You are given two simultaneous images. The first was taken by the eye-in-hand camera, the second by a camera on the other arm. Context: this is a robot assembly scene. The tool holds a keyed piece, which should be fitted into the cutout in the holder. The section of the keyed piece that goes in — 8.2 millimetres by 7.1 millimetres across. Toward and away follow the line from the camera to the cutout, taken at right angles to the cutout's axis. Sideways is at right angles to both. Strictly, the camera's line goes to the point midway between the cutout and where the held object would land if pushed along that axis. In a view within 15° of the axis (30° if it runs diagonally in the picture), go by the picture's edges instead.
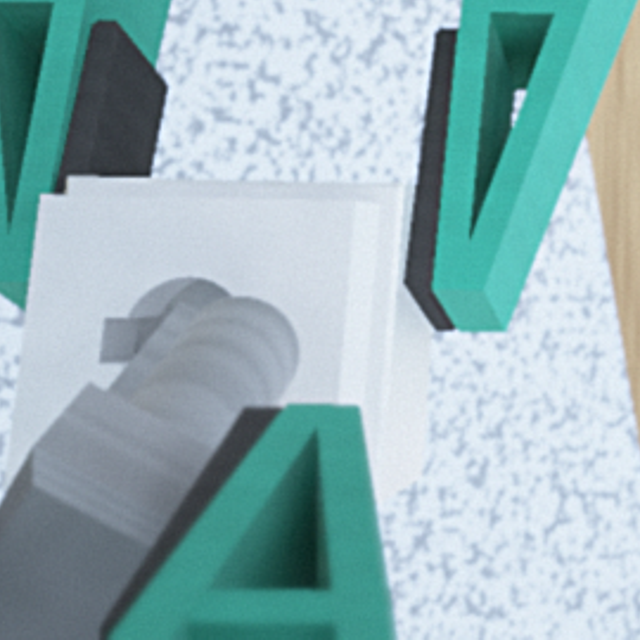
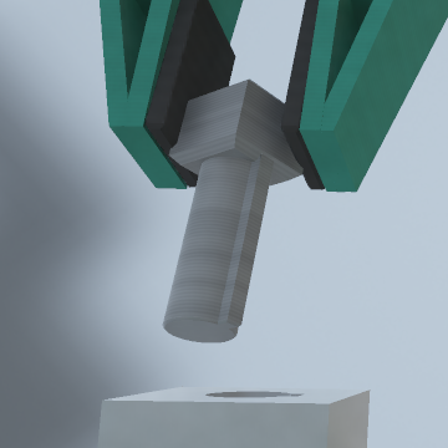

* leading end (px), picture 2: (199, 331)
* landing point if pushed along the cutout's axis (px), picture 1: (268, 346)
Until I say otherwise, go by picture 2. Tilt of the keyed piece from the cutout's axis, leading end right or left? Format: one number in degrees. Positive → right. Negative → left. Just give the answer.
-7
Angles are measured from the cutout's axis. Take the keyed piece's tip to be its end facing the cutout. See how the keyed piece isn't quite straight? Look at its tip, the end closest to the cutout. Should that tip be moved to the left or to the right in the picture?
Right
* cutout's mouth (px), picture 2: (249, 394)
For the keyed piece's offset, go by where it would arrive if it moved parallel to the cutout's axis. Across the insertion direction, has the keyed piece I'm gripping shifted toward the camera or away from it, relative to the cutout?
It has shifted away from the camera.
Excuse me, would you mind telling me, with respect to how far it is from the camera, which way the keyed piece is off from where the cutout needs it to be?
Too far from the camera
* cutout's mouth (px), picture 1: (183, 342)
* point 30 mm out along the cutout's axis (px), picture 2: (270, 99)
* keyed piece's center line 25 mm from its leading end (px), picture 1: (85, 572)
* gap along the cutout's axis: 6.0 mm
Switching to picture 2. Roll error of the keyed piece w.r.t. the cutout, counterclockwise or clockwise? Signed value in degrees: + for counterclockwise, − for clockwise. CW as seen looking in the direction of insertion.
-29
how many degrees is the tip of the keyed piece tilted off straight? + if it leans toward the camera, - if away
+20°
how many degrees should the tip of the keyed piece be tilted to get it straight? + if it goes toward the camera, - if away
-20°
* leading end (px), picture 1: (242, 350)
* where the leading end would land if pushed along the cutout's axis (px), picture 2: (194, 393)
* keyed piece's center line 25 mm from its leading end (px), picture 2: (246, 121)
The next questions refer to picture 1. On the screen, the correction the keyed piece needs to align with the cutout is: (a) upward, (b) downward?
(a) upward
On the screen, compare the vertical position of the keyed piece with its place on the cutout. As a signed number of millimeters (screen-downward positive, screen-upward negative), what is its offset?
+1.0 mm
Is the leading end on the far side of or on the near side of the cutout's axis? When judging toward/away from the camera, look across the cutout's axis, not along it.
near side
